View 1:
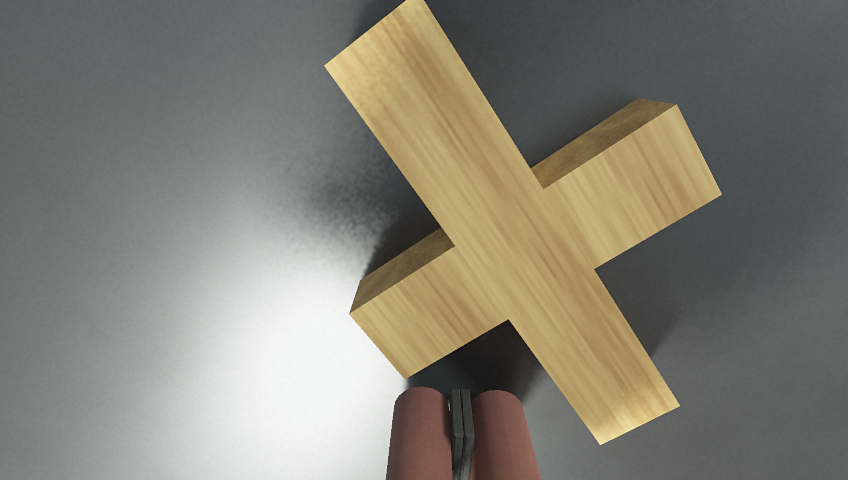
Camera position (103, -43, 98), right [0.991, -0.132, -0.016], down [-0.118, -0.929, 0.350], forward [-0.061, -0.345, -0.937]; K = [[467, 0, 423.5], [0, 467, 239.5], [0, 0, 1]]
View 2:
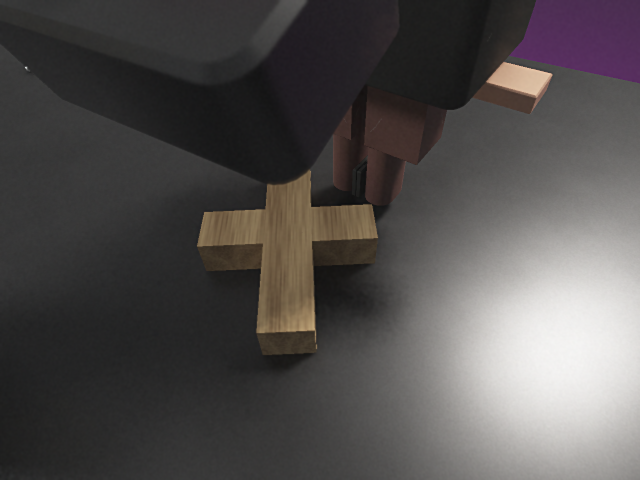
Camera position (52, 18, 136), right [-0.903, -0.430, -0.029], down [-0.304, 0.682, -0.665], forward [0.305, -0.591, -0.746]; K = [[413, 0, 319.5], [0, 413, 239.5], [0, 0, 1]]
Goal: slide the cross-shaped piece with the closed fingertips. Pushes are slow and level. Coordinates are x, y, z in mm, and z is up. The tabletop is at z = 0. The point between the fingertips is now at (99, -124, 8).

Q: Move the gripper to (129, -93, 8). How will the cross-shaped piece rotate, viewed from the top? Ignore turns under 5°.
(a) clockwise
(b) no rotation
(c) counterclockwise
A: c
